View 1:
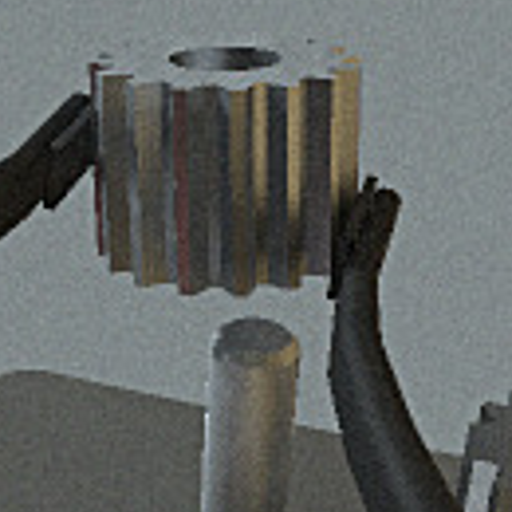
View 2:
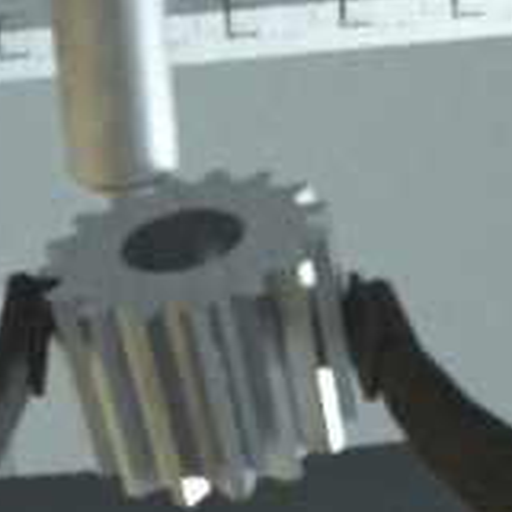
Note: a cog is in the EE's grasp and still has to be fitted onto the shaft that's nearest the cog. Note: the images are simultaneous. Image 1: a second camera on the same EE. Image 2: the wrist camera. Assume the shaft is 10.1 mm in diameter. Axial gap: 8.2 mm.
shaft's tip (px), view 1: [256, 335]
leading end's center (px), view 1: [228, 246]
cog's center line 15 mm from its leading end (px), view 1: [226, 112]
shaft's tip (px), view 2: [124, 177]
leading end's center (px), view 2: [181, 239]
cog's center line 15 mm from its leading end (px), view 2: [211, 368]
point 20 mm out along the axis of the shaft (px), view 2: [143, 369]
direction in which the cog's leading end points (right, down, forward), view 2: [-0.23, -0.90, -0.36]
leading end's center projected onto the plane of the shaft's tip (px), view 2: [174, 159]
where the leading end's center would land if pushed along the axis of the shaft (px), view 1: [223, 311]
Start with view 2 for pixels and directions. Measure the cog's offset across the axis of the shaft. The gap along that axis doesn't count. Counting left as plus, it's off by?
-4.8 mm
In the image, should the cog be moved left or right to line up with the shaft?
Left
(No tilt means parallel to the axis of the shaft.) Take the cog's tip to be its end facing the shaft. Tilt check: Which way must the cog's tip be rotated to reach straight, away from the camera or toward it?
The tip must be rotated 4° away from the camera.
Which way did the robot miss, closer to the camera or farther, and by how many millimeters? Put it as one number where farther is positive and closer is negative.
+3.5 mm
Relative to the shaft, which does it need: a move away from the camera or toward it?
toward
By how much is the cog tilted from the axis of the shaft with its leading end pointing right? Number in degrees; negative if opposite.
-7
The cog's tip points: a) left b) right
a
